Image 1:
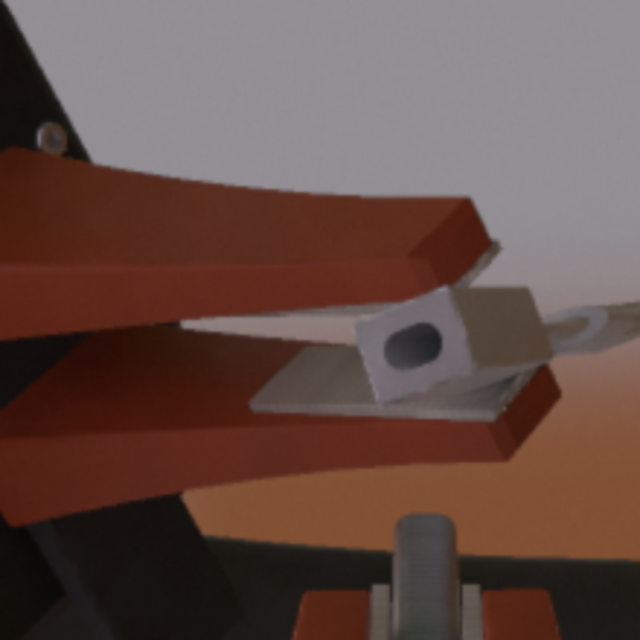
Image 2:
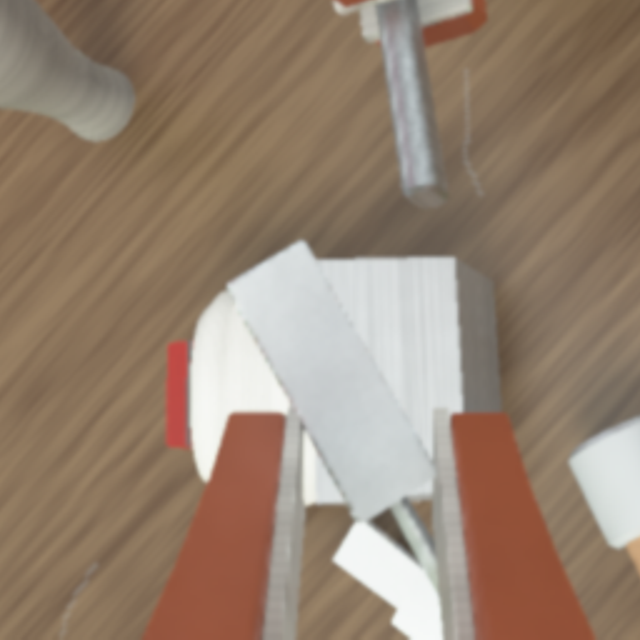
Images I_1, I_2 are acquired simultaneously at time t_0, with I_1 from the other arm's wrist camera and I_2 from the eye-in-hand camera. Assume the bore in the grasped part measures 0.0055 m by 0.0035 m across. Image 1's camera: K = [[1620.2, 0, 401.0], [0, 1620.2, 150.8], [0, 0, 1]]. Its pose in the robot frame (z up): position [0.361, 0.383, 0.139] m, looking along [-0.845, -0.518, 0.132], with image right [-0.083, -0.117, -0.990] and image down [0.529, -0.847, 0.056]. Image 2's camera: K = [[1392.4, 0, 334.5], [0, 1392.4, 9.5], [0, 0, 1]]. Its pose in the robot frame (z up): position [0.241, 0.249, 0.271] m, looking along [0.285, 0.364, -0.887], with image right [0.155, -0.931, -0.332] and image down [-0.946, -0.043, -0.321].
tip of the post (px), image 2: (426, 199)
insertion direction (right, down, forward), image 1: [-0.01, 0.22, -0.97]
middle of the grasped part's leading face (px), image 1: (413, 346)
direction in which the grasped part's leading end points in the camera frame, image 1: [-0.38, -0.08, -0.92]
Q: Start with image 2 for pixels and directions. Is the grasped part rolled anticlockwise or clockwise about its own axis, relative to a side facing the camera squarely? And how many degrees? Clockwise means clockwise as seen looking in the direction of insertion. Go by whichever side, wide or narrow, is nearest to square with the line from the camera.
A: clockwise, 3.2°
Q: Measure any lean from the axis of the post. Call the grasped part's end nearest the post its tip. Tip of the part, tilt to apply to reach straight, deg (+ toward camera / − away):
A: -14.8°
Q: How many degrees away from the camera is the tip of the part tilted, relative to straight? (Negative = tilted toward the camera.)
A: -14.8°
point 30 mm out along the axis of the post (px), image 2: (484, 570)
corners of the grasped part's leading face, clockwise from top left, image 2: (225, 284), (304, 238), (300, 251), (227, 294)
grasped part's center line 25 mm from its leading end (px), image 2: (412, 526)
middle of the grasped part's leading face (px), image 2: (264, 267)
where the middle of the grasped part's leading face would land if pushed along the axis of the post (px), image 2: (262, 239)
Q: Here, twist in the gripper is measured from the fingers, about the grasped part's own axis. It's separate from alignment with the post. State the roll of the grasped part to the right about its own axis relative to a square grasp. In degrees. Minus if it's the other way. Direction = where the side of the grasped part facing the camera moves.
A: 5.2
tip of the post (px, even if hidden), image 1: (425, 529)
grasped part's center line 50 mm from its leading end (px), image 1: (576, 331)
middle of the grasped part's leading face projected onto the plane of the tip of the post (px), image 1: (412, 357)
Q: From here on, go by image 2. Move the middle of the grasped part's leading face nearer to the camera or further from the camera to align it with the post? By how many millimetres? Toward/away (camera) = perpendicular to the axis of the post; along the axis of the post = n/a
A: nearer, 5 mm
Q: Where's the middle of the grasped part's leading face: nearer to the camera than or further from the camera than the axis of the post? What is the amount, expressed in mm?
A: further, 5 mm
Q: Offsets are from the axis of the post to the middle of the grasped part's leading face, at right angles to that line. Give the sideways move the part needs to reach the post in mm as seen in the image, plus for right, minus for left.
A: +15 mm
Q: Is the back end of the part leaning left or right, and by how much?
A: Right, 23.6°
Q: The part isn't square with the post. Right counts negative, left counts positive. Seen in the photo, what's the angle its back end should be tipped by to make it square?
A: 23.6°
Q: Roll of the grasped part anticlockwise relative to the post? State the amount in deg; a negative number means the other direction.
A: -23.5
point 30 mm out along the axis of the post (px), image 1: (423, 398)
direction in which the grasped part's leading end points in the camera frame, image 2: [-0.51, -0.83, 0.21]
